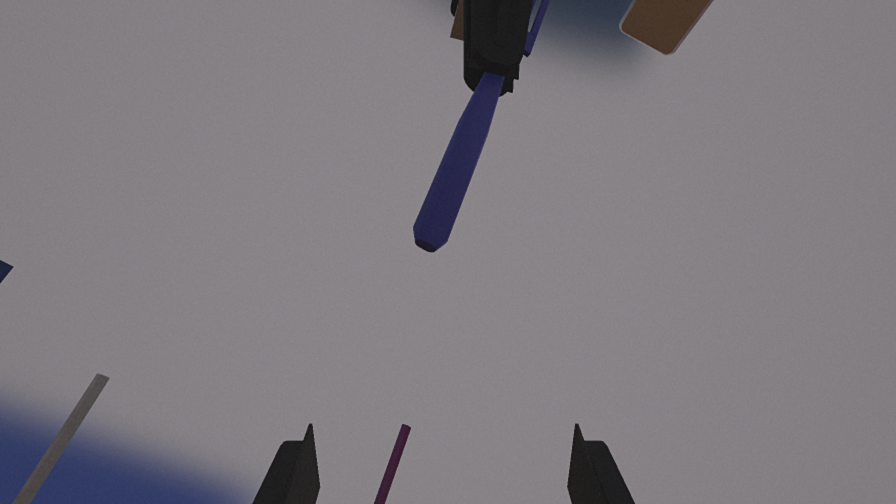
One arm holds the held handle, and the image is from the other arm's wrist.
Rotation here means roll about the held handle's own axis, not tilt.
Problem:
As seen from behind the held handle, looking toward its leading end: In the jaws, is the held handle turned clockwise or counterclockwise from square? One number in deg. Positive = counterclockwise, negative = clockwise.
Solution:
17

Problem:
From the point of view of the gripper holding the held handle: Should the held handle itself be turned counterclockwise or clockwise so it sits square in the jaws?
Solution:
Clockwise

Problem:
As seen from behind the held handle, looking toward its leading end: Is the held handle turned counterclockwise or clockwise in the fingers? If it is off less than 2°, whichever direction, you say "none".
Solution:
Counterclockwise

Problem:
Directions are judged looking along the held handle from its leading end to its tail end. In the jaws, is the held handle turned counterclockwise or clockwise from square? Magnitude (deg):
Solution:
17° clockwise
